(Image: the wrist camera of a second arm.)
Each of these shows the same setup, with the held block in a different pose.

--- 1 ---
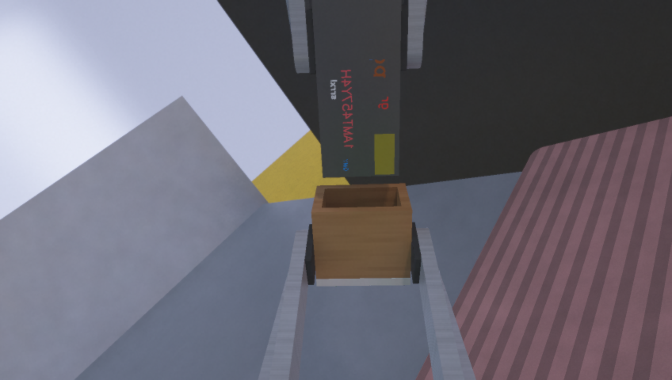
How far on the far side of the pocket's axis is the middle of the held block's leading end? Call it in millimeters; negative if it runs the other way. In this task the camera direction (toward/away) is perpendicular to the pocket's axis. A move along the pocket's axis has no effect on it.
0.0

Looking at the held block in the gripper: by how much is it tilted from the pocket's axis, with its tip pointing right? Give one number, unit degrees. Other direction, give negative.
0.0

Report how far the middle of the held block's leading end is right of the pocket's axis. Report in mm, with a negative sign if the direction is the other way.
0.0
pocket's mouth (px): (361, 196)
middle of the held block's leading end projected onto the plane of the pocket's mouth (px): (361, 196)

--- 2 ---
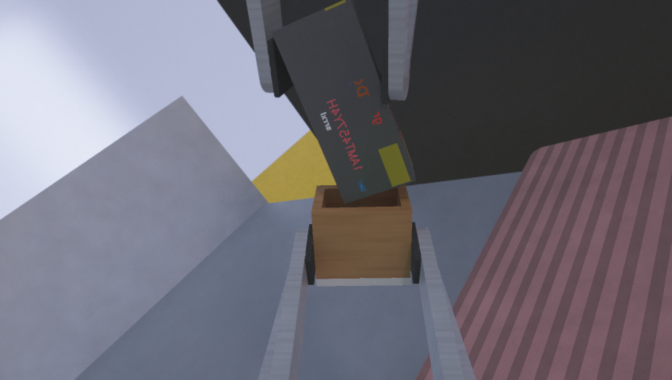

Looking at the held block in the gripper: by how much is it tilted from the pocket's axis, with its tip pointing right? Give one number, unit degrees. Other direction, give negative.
19.5

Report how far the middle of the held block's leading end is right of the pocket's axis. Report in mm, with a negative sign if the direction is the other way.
7.5
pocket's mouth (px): (361, 196)
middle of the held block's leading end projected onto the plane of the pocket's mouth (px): (380, 196)

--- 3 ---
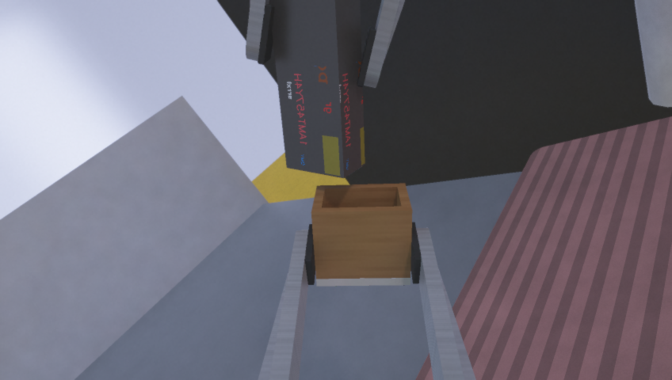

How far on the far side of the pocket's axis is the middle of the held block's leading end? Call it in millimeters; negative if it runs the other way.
12.0

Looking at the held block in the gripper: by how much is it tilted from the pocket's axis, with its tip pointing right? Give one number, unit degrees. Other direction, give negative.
0.6

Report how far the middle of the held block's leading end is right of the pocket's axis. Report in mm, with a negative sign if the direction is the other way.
-13.9
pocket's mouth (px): (361, 196)
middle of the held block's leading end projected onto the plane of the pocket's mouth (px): (326, 186)
